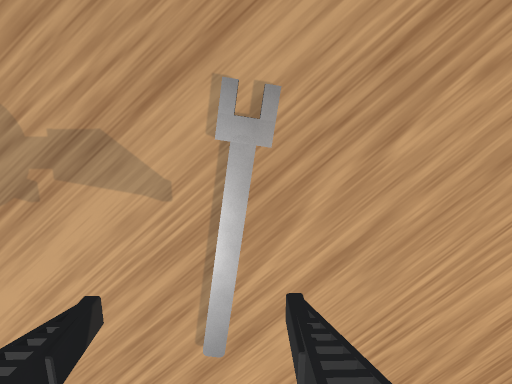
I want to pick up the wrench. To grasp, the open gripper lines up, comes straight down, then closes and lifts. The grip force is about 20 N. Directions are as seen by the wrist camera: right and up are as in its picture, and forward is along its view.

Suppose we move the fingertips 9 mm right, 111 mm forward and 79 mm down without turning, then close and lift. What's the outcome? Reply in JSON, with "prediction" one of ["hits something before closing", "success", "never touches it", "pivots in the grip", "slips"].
{"prediction": "never touches it"}

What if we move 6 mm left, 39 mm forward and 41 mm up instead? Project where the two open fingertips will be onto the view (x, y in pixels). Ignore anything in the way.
(126, 202) and (266, 201)

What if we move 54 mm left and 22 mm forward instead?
(6, 292) and (164, 290)

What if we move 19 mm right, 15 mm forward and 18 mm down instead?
(163, 338) and (326, 335)

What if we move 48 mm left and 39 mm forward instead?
(43, 282) and (185, 280)

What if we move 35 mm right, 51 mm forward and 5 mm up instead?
(210, 266) and (340, 265)

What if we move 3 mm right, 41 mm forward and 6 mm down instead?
(146, 292) and (285, 291)

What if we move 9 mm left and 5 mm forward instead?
(85, 305) and (261, 303)

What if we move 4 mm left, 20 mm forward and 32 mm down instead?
(115, 364) and (273, 361)
